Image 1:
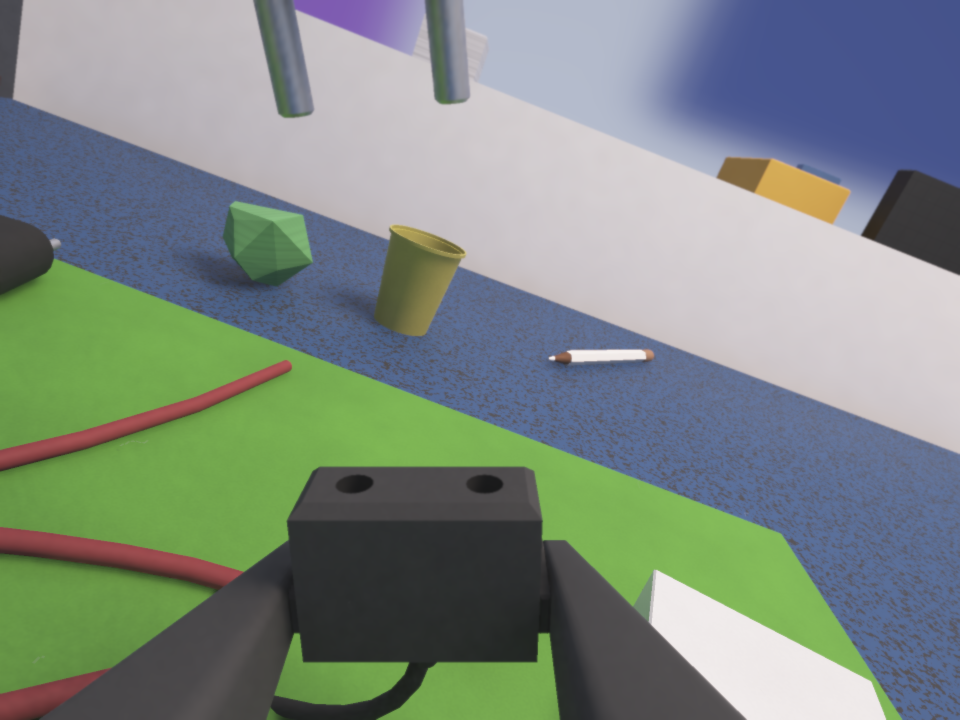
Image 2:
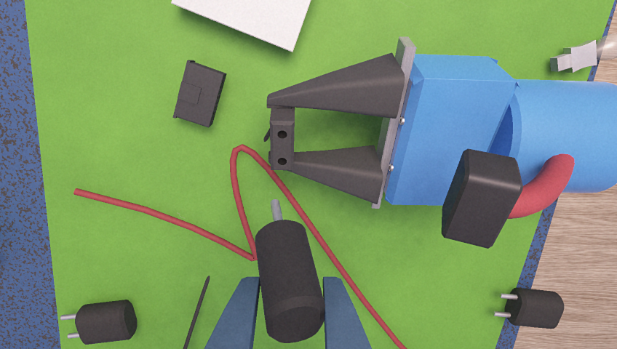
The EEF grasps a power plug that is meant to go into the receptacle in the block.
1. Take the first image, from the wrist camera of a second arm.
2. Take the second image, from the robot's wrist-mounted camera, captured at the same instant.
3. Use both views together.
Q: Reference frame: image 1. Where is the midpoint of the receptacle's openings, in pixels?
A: [419, 483]

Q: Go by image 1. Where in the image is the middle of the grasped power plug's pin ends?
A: [375, 108]

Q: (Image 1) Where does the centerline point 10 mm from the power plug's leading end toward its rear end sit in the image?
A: [361, 15]

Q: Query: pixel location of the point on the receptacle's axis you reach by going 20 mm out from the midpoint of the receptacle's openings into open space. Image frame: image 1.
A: [415, 353]

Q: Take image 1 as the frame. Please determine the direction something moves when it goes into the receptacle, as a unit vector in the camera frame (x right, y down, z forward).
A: [0.00, 0.95, 0.32]

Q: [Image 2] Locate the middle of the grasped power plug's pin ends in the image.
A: [275, 215]

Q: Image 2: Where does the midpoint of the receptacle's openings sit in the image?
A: [282, 148]

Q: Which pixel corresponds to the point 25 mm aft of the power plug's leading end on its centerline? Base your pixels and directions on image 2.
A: [283, 258]

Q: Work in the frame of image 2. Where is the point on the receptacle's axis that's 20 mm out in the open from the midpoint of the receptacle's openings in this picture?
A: [280, 169]

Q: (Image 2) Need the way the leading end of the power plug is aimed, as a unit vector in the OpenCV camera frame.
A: [-0.21, -0.67, 0.72]

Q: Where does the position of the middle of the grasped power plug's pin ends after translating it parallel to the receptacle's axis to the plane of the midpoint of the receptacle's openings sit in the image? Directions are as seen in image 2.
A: [280, 153]

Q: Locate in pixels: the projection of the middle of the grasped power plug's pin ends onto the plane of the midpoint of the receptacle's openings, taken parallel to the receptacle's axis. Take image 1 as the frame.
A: [393, 479]

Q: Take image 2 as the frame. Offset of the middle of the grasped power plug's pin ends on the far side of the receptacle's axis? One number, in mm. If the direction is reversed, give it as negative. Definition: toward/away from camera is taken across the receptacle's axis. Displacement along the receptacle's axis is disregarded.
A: 4.0

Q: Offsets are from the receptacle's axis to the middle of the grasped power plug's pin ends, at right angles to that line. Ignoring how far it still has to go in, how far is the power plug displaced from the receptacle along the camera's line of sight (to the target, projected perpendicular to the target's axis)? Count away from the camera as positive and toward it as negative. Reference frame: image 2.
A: +4.0 mm

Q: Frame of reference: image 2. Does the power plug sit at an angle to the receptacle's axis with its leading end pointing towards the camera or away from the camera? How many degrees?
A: 4° towards

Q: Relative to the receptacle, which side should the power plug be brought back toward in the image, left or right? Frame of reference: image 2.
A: Right

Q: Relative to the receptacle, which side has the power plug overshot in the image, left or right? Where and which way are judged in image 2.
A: Left

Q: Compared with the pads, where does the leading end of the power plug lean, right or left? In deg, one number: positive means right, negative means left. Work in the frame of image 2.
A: -12

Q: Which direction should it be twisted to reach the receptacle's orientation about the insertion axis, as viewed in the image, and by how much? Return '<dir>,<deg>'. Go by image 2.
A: clockwise,3

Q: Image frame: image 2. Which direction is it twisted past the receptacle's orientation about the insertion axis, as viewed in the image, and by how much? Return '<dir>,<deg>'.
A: counterclockwise,3
